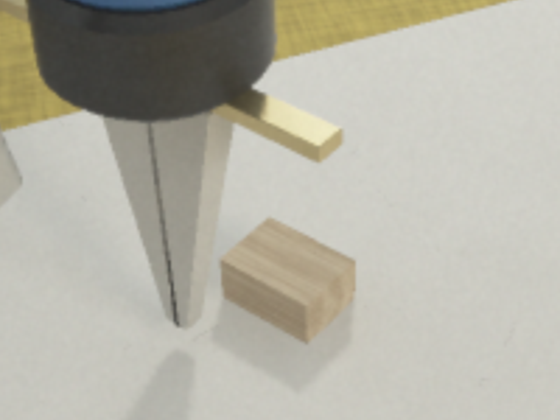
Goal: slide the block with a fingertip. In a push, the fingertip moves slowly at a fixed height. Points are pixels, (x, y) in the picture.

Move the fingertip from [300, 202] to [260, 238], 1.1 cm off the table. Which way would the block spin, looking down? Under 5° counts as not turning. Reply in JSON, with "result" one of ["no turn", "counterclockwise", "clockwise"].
{"result": "counterclockwise"}
